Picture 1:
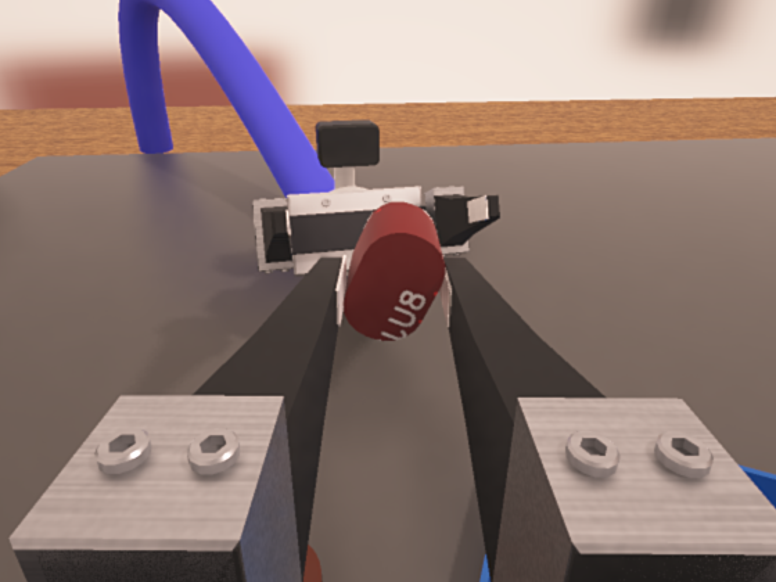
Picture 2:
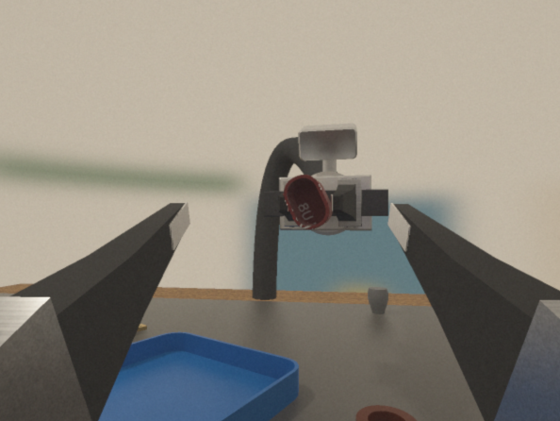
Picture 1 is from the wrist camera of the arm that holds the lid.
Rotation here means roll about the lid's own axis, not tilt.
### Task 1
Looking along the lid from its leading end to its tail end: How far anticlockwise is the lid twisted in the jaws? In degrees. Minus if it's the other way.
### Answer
24
